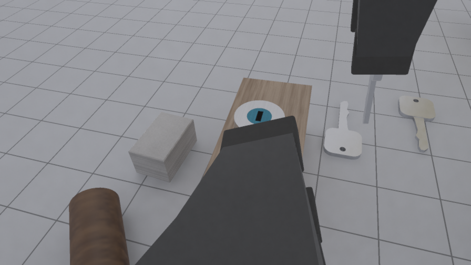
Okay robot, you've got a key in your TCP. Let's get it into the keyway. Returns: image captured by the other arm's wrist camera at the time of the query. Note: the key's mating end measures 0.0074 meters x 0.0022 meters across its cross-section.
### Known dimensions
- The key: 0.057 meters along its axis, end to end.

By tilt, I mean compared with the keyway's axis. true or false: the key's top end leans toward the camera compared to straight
true
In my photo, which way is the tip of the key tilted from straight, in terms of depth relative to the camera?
Away from the camera
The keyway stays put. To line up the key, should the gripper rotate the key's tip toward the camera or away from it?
Rotate the tip 5° toward the camera.
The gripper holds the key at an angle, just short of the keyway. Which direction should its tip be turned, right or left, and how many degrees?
Left, 7 degrees
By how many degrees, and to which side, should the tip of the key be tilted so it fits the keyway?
7° to the left
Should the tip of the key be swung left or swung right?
It should be swung left.
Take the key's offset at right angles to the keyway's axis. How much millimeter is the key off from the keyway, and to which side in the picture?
53.3 mm to the right
